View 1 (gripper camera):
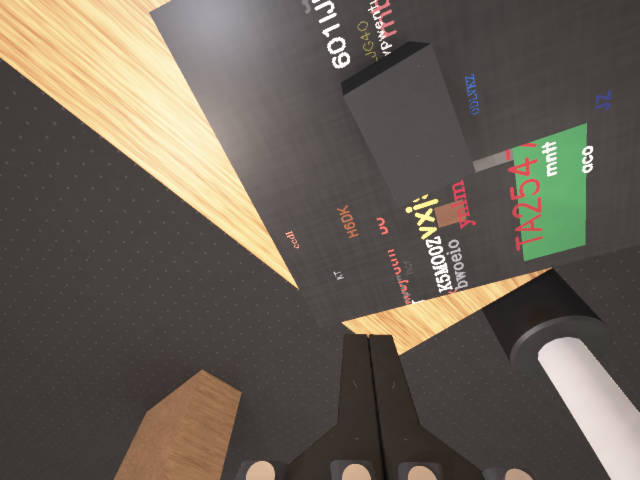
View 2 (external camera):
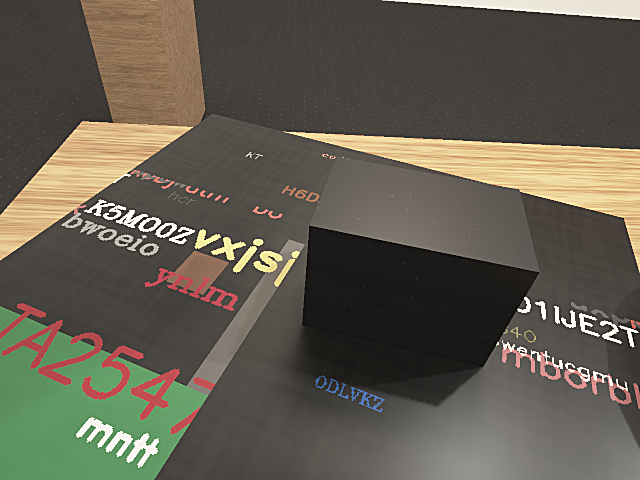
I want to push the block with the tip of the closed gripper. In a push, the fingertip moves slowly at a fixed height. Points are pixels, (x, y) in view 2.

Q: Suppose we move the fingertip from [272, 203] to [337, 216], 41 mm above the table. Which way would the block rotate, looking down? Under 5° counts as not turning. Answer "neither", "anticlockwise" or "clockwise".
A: neither
